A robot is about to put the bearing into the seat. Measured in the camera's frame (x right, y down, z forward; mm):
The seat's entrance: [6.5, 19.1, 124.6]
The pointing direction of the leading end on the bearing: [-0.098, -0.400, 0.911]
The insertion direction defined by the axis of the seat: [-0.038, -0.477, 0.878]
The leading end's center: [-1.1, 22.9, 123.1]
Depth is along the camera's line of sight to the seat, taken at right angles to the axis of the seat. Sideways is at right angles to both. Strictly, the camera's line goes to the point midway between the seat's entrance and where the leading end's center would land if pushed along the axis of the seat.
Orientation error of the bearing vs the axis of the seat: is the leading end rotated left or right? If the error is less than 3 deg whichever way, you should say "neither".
Left

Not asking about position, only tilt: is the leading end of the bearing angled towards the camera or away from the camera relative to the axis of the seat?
Away

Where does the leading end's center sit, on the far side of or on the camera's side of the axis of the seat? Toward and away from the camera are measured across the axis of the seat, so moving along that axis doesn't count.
Far side

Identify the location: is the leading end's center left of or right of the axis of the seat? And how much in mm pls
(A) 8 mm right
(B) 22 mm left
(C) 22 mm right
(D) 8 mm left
D
